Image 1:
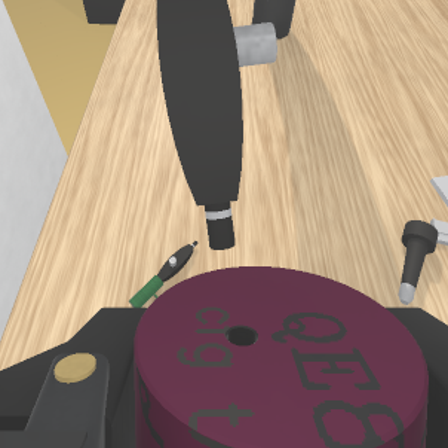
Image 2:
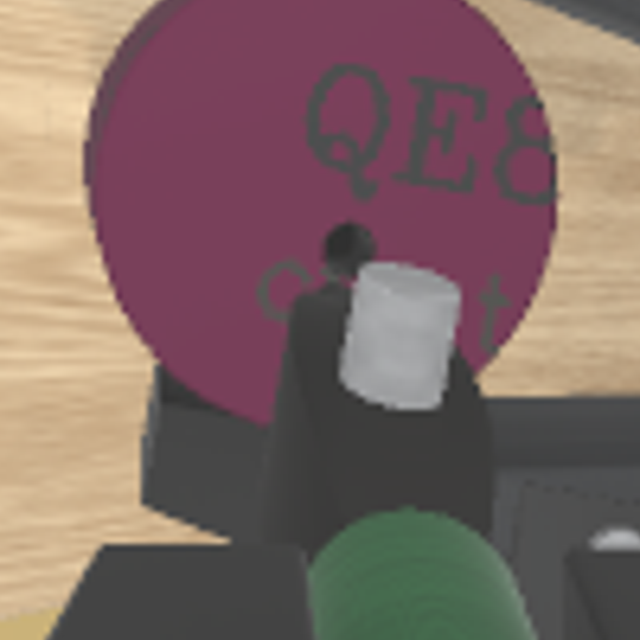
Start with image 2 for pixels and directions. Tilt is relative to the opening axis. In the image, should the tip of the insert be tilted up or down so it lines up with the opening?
down
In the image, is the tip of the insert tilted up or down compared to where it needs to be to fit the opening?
up
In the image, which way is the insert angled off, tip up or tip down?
Tip up
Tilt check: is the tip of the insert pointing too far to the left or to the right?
right
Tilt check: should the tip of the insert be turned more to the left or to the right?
left
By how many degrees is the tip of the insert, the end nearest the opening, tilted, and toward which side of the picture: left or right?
7° to the right
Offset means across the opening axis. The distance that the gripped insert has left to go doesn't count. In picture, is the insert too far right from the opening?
No
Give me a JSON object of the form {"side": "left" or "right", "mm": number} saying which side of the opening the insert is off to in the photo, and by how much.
{"side": "left", "mm": 4}
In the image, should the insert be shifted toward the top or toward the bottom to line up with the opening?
Toward the top
